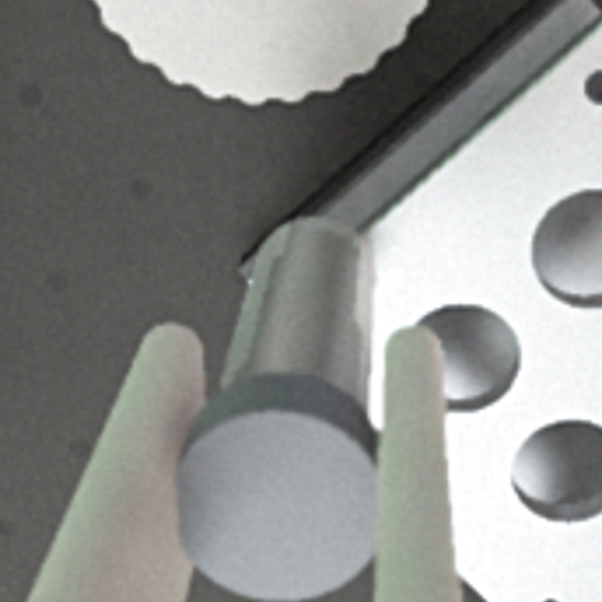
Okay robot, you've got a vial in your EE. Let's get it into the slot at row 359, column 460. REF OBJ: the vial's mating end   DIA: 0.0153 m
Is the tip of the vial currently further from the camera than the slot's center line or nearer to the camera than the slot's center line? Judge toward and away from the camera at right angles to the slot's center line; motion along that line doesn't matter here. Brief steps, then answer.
Tip at [316, 273], slot at [460, 359]
Gap along the axis ≈ 1.1 mm
Pushed straight in, it lands at [316, 270]
Its miss has a component of 87.3 px nearer to the camera
Scale that way ≈ 7.33 px/mm
Offset = 87.3 / 7.33 = 11.9 mm
So: Nearer

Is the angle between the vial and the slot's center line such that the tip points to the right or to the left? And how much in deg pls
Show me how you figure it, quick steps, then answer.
Tip at [316, 273]
50 mm back along its center line: [285, 462]
If it were straight, that would be at [286, 462]
The difference has a component of 0.8 px to the left
At about 11.07 px/mm, that's 0.8 / 11.07 = 0.1 mm
Its tail end leans asin(0.1 / 50) = 0° that way
So: 0 degrees

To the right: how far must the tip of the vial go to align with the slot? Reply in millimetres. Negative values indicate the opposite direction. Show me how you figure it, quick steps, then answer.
Tip at [316, 273], slot at [460, 359]
Gap along the axis ≈ 1.1 mm
Pushed straight in, it lands at [316, 270]
Its miss has a component of 144.5 px to the left
Scale that way ≈ 7.89 px/mm
Offset = 144.5 / 7.89 = 18.3 mm
So: 18.3

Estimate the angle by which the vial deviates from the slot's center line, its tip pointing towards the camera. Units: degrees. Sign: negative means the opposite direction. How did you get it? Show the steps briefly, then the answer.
Tip at [316, 273]
50 mm back along its center line: [285, 462]
If it were straight, that would be at [286, 462]
The difference has a component of 0.4 px further from the camera
At about 9.83 px/mm, that's 0.4 / 9.83 = 0.0 mm
Its tail end leans asin(0.0 / 50) = 0° that way
So: 0

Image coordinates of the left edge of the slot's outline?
[398, 359]

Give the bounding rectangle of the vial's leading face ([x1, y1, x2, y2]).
[261, 221, 371, 324]

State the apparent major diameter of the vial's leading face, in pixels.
111 px

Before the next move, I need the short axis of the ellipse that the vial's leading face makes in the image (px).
103 px

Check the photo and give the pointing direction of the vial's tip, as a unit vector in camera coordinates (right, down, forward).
[0.00, -0.39, 0.92]

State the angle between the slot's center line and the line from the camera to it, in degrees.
24 degrees

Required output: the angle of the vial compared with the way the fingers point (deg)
0 degrees

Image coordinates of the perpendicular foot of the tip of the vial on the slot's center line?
[460, 363]

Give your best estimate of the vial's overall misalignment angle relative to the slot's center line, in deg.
0 degrees
